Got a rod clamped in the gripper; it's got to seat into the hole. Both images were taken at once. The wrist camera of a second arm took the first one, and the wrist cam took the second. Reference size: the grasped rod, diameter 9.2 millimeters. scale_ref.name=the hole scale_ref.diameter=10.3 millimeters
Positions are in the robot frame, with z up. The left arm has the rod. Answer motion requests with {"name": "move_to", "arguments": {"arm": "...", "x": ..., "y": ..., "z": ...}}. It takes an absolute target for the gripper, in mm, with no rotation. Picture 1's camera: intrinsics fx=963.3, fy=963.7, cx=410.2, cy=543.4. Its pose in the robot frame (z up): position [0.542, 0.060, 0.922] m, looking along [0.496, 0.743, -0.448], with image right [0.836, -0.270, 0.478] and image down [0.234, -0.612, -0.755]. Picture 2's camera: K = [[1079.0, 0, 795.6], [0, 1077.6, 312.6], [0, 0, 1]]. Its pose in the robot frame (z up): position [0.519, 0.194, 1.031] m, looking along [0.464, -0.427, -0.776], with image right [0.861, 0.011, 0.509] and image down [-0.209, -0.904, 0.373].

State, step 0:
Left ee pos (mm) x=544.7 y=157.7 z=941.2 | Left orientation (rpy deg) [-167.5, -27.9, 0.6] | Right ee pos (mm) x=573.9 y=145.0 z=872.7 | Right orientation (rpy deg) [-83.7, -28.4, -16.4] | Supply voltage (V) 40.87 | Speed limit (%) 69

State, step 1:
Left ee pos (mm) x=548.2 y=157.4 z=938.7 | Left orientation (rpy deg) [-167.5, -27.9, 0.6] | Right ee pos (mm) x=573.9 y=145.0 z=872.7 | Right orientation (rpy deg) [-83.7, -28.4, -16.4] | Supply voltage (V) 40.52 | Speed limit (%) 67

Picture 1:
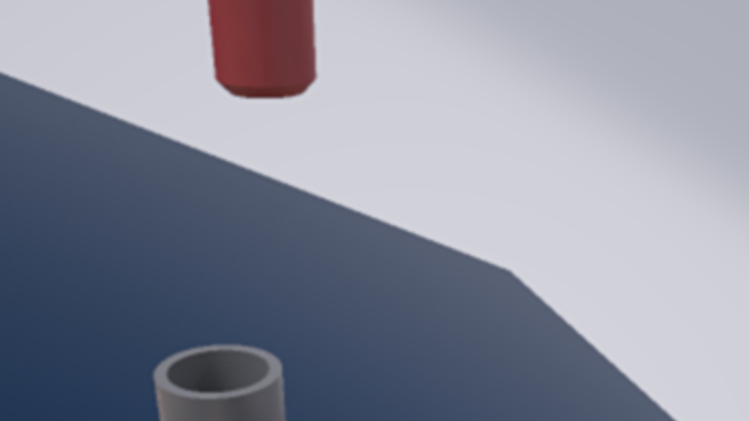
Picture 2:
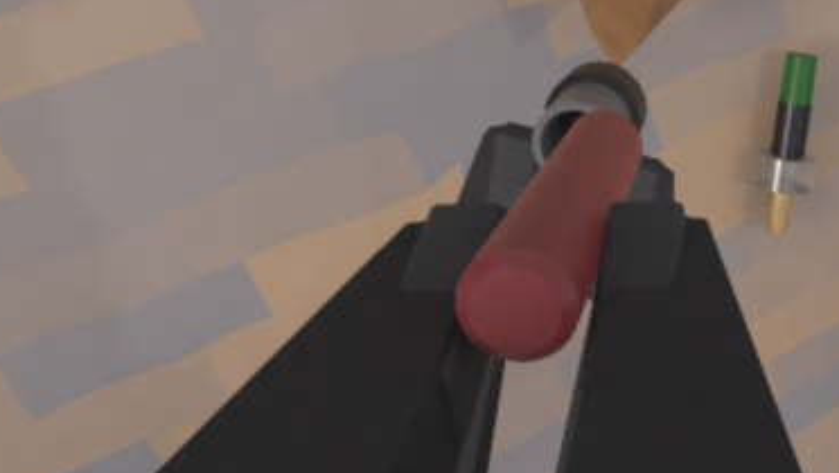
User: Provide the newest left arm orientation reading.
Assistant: [-167.5, -27.9, 0.6]
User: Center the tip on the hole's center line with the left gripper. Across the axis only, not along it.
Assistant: {"name": "move_to", "arguments": {"arm": "left", "x": 541.3, "y": 152.1, "z": 935.5}}
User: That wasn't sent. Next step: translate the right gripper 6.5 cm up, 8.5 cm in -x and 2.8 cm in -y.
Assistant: {"name": "move_to", "arguments": {"arm": "right", "x": 488.9, "y": 117.0, "z": 937.7}}
